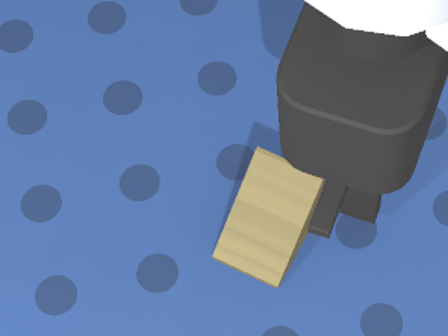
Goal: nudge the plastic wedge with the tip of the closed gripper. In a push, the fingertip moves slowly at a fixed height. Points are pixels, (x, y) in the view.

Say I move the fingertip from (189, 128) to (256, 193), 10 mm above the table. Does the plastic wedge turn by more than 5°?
No
